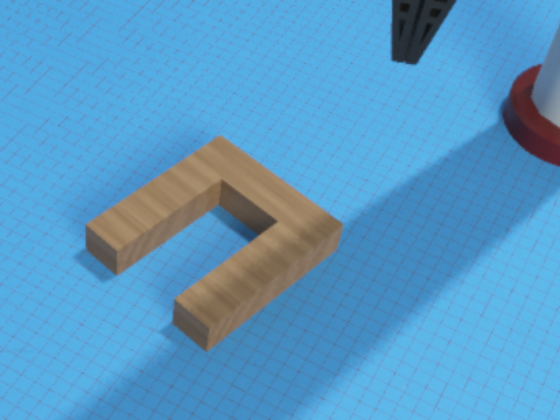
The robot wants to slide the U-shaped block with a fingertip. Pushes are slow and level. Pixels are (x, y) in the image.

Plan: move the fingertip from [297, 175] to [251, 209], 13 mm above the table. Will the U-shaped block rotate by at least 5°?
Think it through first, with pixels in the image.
In the image, it goes mostly left.
The center of mass is at [222, 230].
The push's line passes through the center of mass.
Pushing left, through the center of mass, slides it with almost no turn.
Answer: No.
